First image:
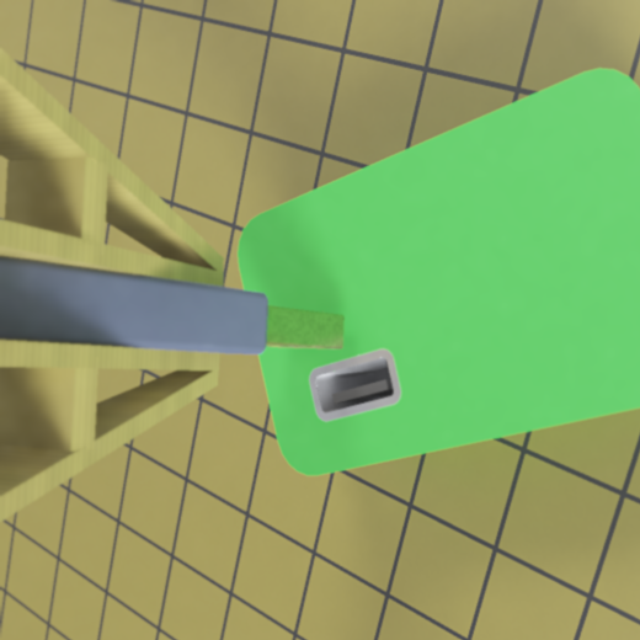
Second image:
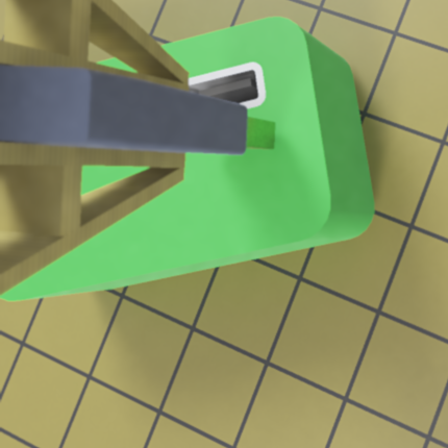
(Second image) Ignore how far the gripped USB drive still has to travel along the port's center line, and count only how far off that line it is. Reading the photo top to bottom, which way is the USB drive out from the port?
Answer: Toward the bottom

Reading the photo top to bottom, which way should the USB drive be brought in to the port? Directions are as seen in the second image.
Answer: Toward the top

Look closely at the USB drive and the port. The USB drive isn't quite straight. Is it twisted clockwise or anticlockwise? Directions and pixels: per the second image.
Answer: clockwise

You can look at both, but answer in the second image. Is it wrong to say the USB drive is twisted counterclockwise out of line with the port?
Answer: Yes

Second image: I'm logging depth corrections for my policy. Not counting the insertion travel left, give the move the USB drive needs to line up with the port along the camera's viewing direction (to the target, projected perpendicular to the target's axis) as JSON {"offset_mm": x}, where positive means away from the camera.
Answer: {"offset_mm": 6.8}

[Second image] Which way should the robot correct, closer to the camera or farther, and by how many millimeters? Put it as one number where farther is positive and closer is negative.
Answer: +6.8 mm

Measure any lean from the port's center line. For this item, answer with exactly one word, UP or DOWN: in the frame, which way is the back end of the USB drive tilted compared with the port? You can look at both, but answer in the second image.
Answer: DOWN

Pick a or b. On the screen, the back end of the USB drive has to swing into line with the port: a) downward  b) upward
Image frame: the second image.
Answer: b

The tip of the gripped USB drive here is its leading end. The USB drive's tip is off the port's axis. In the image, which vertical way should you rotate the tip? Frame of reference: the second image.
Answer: Down

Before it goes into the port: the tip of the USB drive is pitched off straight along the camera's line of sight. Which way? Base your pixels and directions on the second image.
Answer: Away from the lens
